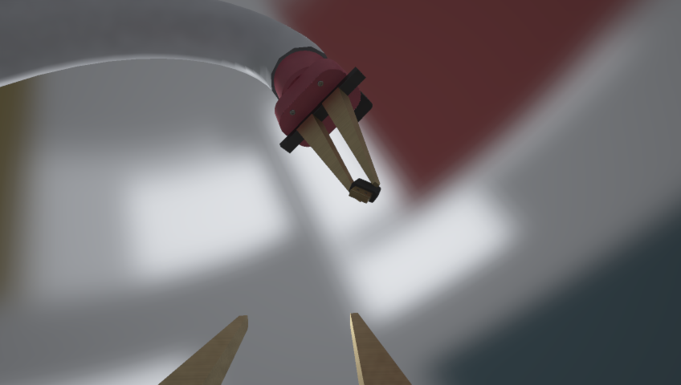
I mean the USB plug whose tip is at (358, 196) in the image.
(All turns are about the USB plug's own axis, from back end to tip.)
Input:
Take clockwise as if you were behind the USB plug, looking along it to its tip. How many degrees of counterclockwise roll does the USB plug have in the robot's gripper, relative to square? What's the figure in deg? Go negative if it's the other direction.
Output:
-25

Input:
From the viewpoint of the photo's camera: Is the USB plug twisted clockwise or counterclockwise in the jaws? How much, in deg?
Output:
25° counterclockwise

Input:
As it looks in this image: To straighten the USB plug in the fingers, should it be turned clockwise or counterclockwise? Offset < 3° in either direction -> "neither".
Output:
clockwise

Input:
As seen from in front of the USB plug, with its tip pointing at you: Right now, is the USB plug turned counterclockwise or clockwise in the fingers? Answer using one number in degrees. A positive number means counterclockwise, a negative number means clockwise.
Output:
25
